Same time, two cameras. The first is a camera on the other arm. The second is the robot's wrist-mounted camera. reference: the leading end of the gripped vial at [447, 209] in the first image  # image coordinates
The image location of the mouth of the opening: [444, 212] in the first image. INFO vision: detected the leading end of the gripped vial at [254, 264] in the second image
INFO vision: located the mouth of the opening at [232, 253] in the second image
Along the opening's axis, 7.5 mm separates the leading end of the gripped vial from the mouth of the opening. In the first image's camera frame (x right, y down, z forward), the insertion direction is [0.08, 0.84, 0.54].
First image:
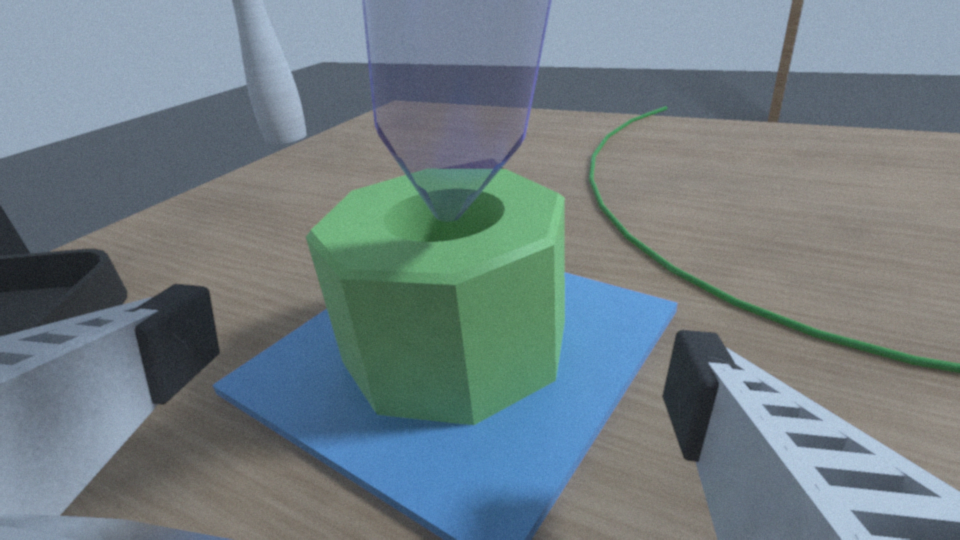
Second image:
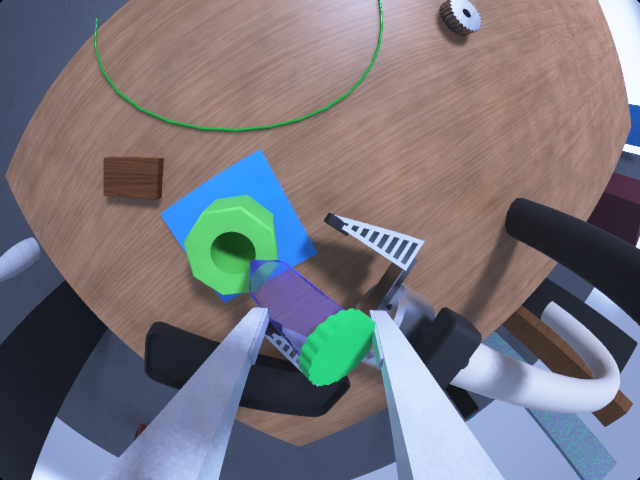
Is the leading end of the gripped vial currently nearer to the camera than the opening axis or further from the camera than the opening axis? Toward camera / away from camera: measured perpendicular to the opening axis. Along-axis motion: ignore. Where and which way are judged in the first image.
Nearer
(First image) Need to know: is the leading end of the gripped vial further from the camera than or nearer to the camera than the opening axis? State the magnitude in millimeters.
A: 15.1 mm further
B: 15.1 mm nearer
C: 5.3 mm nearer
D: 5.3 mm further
B
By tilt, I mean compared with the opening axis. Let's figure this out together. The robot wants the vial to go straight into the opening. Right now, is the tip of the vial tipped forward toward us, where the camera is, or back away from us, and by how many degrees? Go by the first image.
Back away from us, 25 degrees.
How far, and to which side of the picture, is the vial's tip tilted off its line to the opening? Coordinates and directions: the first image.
7° to the left
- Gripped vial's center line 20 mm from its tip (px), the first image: [450, 137]
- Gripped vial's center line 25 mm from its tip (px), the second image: [272, 283]
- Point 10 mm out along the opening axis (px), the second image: [230, 260]
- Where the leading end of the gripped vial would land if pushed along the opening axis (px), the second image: [255, 259]
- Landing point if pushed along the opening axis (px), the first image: [451, 240]
